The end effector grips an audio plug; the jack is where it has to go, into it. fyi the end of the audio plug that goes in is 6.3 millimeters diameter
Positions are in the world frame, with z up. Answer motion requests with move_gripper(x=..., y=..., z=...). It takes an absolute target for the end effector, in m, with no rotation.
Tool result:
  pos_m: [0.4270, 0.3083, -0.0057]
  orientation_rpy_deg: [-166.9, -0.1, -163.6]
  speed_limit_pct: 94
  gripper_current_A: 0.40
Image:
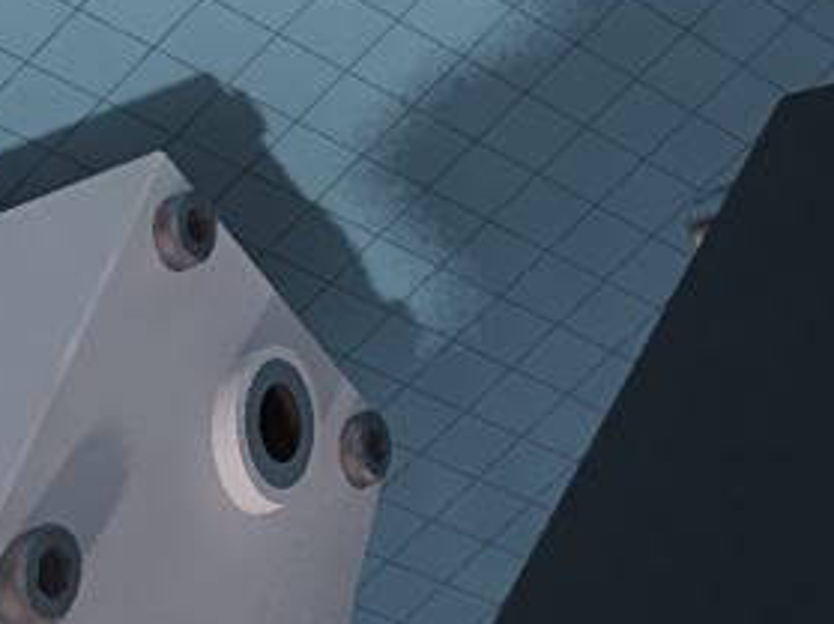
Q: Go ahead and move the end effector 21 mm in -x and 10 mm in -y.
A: move_gripper(x=0.4060, y=0.2983, z=-0.0057)
